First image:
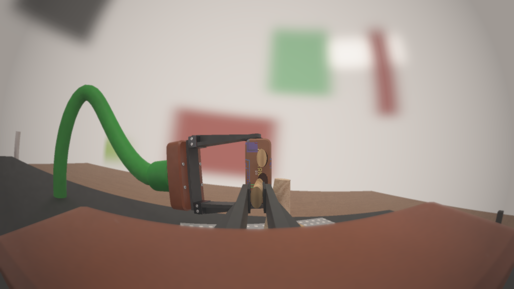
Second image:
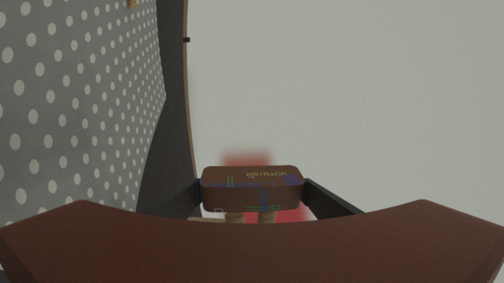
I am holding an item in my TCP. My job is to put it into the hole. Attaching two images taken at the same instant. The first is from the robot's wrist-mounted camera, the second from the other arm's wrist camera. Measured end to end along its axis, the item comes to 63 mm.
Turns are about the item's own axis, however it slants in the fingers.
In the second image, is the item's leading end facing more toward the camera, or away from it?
Toward
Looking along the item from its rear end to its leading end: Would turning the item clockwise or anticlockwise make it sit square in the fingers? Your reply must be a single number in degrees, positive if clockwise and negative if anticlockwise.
0
